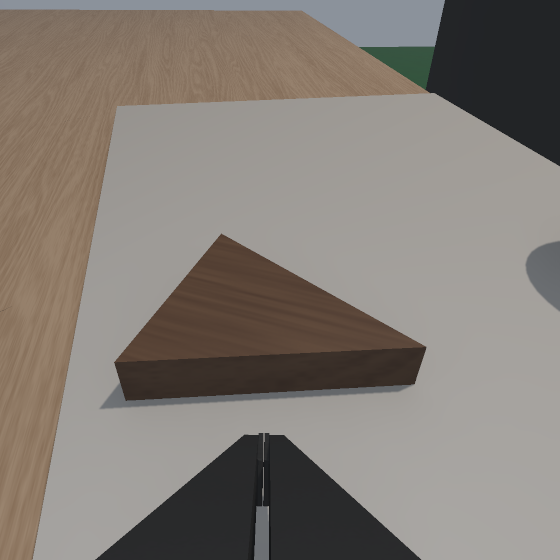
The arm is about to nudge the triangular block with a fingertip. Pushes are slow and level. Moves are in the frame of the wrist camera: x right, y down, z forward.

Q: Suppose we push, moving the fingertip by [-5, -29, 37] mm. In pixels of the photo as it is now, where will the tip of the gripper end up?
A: [253, 325]

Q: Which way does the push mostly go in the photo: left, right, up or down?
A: up

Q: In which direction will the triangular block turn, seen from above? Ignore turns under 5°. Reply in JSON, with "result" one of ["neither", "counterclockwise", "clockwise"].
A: {"result": "neither"}

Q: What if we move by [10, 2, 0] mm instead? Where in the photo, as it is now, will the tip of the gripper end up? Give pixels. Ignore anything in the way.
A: [303, 459]

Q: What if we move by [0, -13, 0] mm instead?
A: [263, 401]

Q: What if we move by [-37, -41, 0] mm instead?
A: [119, 291]
